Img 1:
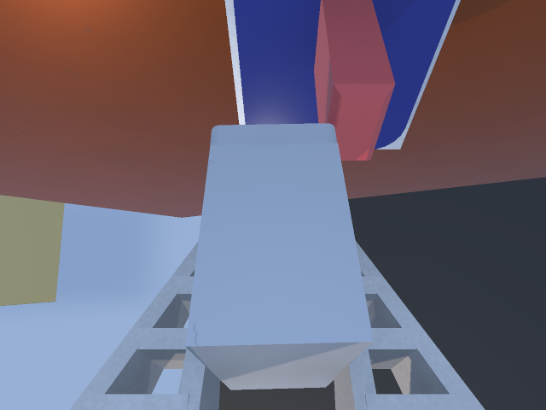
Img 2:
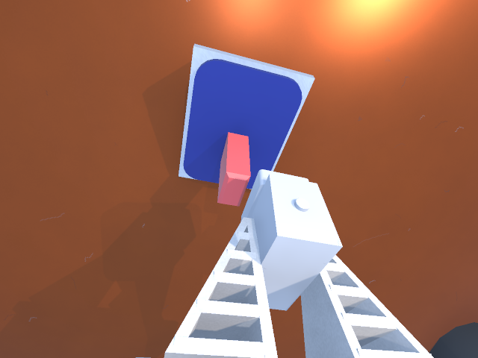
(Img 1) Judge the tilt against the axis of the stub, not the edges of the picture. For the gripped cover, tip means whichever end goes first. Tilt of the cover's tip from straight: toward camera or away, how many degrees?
Toward, 2°
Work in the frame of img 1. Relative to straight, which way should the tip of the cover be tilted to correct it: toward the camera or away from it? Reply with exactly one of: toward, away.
away
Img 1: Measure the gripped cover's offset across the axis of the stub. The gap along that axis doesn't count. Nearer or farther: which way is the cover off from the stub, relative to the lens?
Farther
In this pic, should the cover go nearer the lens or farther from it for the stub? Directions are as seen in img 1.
Nearer
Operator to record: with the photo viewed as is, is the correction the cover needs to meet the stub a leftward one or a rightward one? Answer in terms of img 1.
Rightward
